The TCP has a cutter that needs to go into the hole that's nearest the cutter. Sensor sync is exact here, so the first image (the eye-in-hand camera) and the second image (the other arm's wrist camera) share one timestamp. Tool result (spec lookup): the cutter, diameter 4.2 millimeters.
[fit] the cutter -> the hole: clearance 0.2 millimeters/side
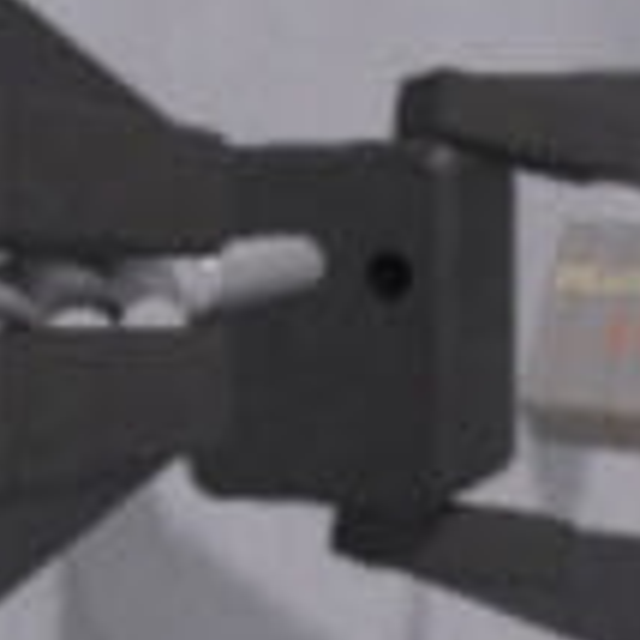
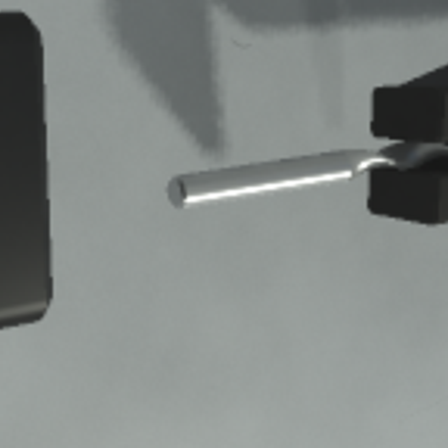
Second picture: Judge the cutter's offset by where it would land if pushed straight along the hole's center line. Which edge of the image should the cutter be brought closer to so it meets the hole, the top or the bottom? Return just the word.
top
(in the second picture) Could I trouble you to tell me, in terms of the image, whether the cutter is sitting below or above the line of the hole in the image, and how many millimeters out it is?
Below, 1 mm
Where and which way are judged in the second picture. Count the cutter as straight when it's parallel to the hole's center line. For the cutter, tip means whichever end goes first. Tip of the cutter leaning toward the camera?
No
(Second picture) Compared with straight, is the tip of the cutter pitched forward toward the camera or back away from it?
The tip is pitched back away from the camera.
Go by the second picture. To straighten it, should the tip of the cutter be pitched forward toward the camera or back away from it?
The tip should be pitched forward toward the camera.
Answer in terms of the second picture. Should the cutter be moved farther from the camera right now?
No
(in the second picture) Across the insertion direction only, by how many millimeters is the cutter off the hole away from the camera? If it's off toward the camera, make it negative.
+1 mm
